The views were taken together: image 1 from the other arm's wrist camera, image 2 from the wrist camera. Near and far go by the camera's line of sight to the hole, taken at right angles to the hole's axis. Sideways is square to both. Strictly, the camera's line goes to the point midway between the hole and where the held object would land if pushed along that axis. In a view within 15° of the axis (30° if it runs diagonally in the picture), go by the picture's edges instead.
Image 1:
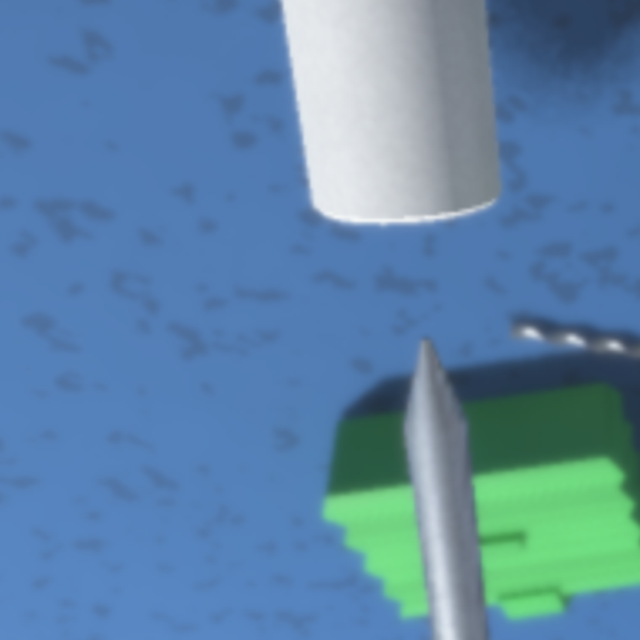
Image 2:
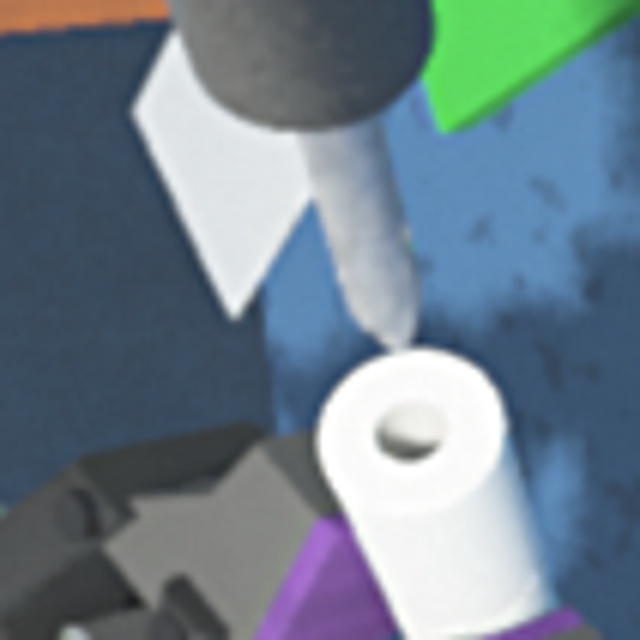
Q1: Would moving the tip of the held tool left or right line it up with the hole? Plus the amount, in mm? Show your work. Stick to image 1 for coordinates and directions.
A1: Tip at (425, 338), hole at (410, 201)
Gap along the axis ≈ 10.8 mm
Pushed straight in, it lands at (408, 197)
Its miss has a component of 1.0 px left
Scale that way ≈ 14.62 px/mm
Offset = 1.0 / 14.62 = 0.1 mm
=> Right, 0.1 mm

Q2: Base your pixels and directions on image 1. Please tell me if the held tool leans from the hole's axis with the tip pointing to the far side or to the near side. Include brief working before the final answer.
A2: Tip at (425, 338)
20 mm back along its center line: (452, 563)
If it were straight, that would be at (453, 567)
The difference has a component of 4.7 px to the far side
At about 6.19 px/mm, that's 4.7 / 6.19 = 0.8 mm
Its back end leans asin(0.8 / 20) = 2° that way, so its tip points to the near side
=> Near side

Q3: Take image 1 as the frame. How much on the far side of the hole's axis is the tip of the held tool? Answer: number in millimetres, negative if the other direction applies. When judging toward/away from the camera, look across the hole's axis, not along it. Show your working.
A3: Image 1: tip at (425, 338), hole at (410, 201)
Image 2: tip at (401, 350), hole at (411, 428)
Let g be the gap along the axis, d the offset away from image 1's camera, and s the offset to the right in image 1
s ≈ -0.1 mm
In image 1 it looks 10.2 mm out along the axis: 0.97 g - 0.22 d = 10.2
In image 2 it looks 1.2 mm across the axis (right is positive): 1.0 d = 1.2
Solving: g = 10.8 mm, d = 1.2 mm
=> 1.2

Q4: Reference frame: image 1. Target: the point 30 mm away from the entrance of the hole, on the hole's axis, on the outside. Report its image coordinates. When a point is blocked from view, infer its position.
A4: (454, 566)

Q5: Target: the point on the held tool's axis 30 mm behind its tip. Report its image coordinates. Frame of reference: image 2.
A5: (325, 79)

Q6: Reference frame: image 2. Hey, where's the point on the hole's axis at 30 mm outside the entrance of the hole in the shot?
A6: (324, 200)

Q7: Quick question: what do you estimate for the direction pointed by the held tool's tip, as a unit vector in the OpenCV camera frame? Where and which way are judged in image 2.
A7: [-0.06, 0.50, 0.87]

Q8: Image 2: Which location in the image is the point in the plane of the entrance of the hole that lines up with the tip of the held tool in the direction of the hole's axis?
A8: (427, 423)
